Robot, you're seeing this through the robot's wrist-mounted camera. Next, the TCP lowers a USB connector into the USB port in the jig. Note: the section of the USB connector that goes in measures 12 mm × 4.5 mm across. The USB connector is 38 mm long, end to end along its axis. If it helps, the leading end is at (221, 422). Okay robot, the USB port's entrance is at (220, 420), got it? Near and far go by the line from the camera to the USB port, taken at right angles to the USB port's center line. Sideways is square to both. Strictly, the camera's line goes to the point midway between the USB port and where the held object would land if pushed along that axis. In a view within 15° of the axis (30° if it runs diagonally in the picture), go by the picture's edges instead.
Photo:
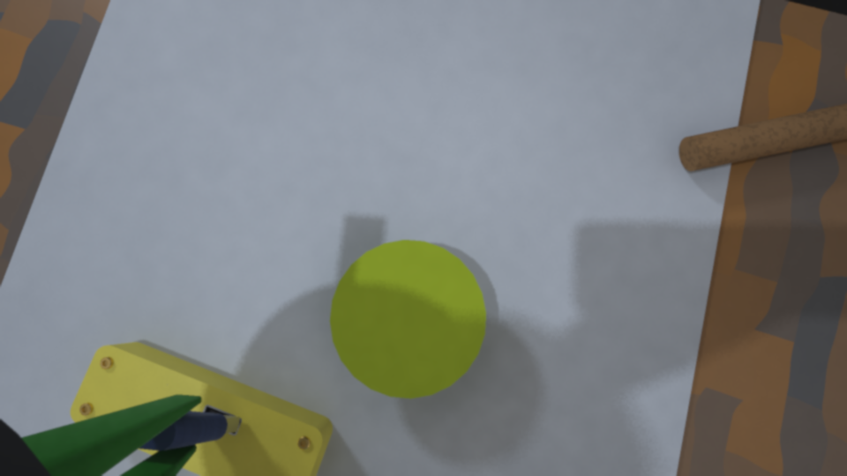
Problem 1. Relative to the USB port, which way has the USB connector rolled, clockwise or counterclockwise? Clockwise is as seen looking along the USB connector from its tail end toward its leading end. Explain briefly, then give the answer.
Across its leading end, its midline runs from (220, 429) to (223, 414)
Matched to the USB port, that would run from (218, 429) to (224, 415)
So it's rolled about 16° counterclockwise
=> counterclockwise
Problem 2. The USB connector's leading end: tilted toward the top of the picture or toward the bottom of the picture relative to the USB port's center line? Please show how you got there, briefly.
Leading end at (221, 422)
20 mm back along its center line: (185, 427)
If it were straight, that would be at (187, 440)
The difference has a component of 13.1 px toward the top of the picture
At about 3.62 px/mm, that's 13.1 / 3.62 = 3.6 mm
Its tail end leans asin(3.6 / 20) = 10° that way, so its leading end points toward the bottom of the picture
=> down
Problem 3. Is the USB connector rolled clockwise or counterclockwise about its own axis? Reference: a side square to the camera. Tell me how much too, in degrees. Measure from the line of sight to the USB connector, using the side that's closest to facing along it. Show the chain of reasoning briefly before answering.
Across its leading end, its midline runs from (220, 429) to (223, 414)
Square to the camera, that would run from (221, 429) to (221, 414)
So it's rolled about 12° clockwise
=> 12 degrees clockwise
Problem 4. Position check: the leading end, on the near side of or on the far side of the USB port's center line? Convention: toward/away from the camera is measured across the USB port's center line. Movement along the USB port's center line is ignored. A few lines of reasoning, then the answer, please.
Leading end at (221, 422), USB port at (220, 420)
Gap along the axis ≈ 1.8 mm
Pushed straight in, it lands at (224, 421)
Its miss has a component of 2.7 px to the near side
Scale that way ≈ 3.12 px/mm
Offset = 2.7 / 3.12 = 0.9 mm
=> near side
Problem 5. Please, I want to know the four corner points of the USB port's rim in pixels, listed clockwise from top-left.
(206, 406), (240, 419), (234, 434), (201, 420)
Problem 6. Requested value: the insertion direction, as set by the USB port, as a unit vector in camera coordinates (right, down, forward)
[0.04, 0.15, 0.99]
